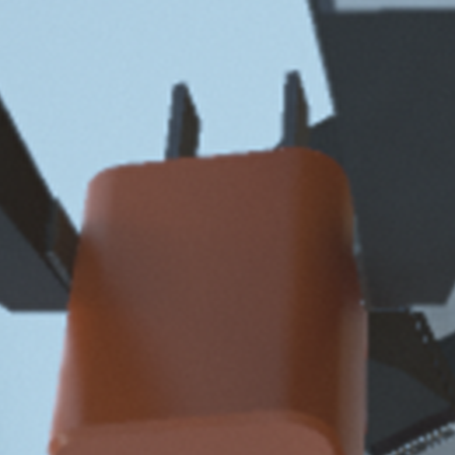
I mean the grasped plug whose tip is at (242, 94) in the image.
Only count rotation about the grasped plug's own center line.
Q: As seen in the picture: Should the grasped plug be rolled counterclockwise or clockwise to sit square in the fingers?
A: Clockwise
